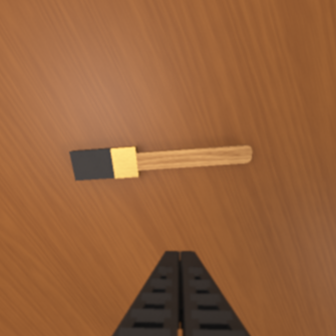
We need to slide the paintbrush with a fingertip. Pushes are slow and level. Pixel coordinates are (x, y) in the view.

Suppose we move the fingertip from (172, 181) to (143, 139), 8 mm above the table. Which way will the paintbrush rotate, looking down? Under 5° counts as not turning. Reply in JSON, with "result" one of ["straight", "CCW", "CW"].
{"result": "CCW"}
